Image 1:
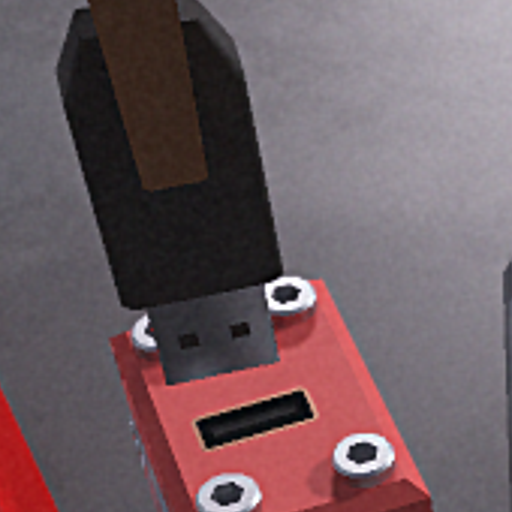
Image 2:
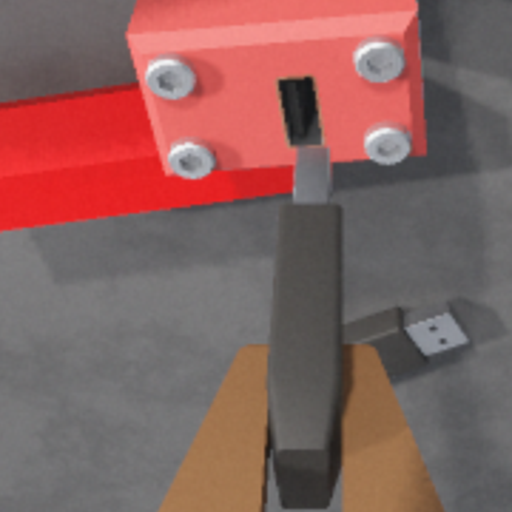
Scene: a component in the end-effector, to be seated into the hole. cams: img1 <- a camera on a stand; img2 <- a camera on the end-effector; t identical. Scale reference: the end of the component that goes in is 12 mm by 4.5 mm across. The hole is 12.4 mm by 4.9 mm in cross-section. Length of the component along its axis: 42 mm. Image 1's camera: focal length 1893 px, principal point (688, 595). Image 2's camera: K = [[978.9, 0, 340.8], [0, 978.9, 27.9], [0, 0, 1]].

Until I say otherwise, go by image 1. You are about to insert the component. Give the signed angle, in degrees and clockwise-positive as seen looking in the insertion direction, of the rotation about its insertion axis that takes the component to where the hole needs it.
-6°

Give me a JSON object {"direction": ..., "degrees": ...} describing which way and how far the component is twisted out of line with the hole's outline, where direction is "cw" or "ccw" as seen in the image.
{"direction": "cw", "degrees": 6}

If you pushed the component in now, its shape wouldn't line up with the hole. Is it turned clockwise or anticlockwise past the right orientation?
It's turned clockwise past it.

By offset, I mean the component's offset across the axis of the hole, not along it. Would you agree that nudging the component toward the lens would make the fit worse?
Yes

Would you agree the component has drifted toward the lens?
Yes

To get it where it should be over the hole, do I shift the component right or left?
right

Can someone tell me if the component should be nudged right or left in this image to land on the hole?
It should be nudged right.

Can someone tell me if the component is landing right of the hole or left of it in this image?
It's landing left of it.
